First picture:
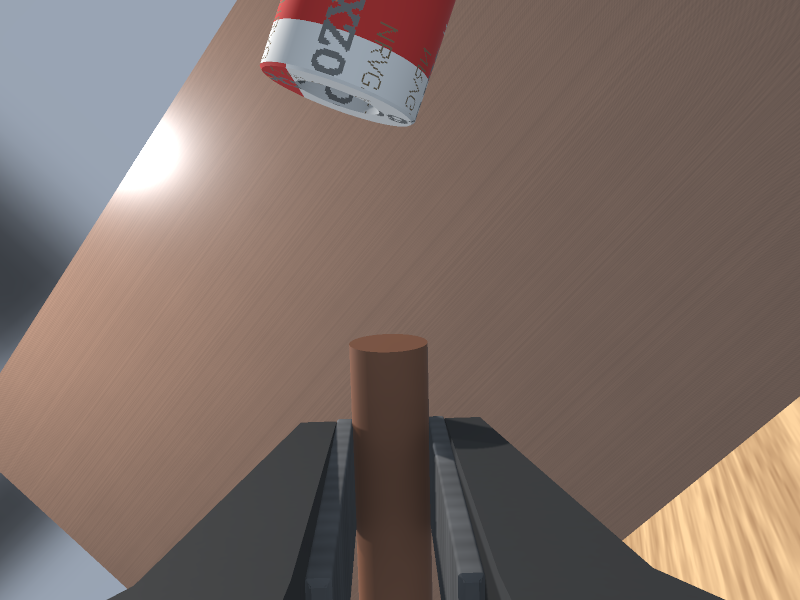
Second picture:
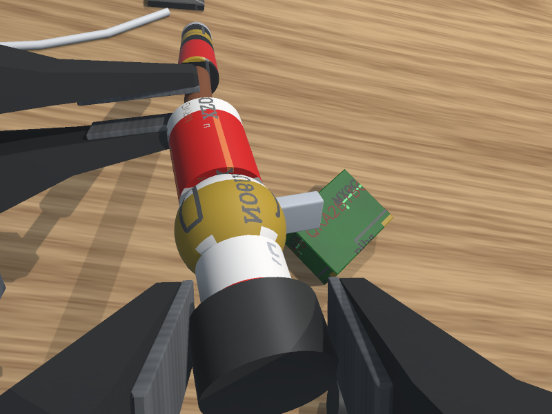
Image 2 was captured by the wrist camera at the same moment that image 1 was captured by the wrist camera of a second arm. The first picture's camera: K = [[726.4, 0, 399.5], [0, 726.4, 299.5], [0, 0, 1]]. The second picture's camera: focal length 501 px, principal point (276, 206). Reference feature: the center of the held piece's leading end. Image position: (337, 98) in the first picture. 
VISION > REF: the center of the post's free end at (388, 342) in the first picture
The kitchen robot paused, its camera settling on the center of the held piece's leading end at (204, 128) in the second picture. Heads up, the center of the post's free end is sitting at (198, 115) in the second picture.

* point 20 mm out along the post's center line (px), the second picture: (199, 138)
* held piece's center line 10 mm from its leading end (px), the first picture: (367, 7)
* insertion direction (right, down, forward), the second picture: [-0.14, -0.45, 0.88]
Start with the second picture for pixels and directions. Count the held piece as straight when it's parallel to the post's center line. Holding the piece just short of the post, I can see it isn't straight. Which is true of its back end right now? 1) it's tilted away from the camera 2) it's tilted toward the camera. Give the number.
1
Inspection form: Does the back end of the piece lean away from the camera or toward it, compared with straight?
The back end leans 20° away from the camera.
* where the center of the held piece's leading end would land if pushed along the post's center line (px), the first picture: (347, 340)
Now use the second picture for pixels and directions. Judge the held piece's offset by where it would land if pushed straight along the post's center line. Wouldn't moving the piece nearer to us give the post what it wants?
No
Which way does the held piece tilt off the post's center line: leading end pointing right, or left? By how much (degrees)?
left, 7°
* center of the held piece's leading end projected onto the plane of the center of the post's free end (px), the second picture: (202, 98)
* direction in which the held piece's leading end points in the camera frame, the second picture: [-0.25, -0.71, 0.66]
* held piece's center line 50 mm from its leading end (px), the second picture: (251, 311)
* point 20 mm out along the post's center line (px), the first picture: (383, 160)
